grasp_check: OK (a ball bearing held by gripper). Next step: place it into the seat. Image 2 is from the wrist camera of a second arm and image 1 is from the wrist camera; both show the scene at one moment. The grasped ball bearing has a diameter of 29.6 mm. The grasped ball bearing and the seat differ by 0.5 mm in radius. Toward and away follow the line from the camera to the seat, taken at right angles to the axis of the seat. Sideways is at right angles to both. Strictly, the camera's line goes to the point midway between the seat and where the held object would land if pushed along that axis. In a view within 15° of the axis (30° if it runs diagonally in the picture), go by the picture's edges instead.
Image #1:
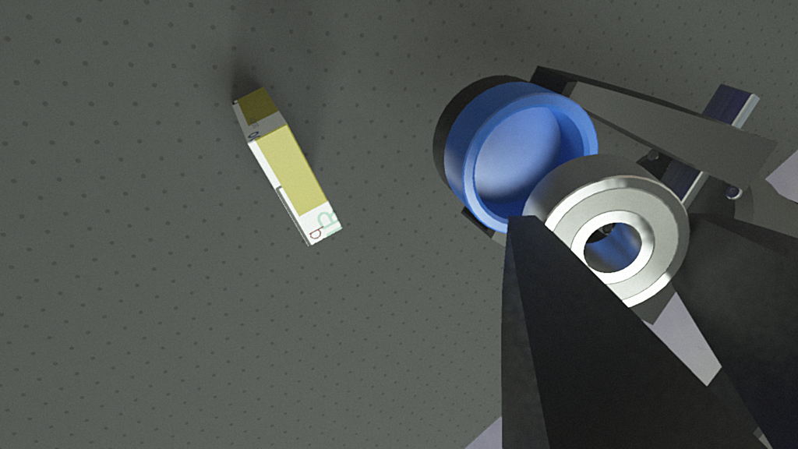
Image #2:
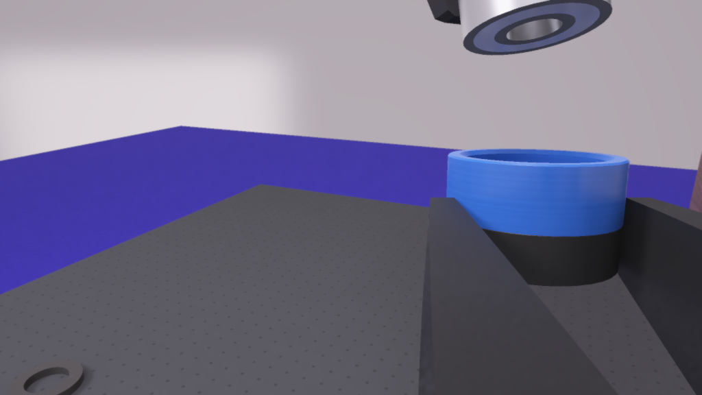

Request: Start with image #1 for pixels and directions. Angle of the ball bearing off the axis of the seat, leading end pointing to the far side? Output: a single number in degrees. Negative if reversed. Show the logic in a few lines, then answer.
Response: Leading end at (590, 220)
10 mm back along its center line: (607, 241)
If it were straight, that would be at (619, 241)
The difference has a component of 7.8 px to the near side
At about 3.76 px/mm, that's 7.8 / 3.76 = 2.1 mm
Its tail end leans asin(2.1 / 10) = 12° that way, so its leading end points to the far side
Final answer: 12

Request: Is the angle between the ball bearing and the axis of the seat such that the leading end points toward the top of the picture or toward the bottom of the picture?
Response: up

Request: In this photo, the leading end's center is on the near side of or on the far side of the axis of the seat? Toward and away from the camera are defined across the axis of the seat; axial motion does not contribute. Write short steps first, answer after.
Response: Image #1: leading end at (590, 220), seat at (532, 167)
Image #2: leading end at (533, 30), seat at (533, 155)
Let g be the gap along the axis, d the offset away from image #1's camera, and s the offset downward in image #1
s ≈ 2.0 mm
In image #1 it looks 16.5 mm out along the axis: 0.57 g + 0.82 d - 0.01 s = 16.5
In image #2 it looks 26.5 mm out along the axis: 1.0 g - 0.09 d - 0.02 s = 26.5
Solving: g = 26.7 mm, d = 1.6 mm
Final answer: far side
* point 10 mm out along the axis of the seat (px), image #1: (552, 181)
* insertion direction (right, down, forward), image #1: [-0.26, -0.42, 0.87]
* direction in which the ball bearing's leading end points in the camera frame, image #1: [-0.01, -0.43, 0.90]
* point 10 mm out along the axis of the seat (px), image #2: (536, 110)
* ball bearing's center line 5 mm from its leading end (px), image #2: (531, 7)
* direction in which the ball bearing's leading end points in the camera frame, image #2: [0.10, 0.99, -0.05]
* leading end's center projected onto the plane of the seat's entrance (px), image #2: (525, 155)
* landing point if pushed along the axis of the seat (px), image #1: (531, 177)
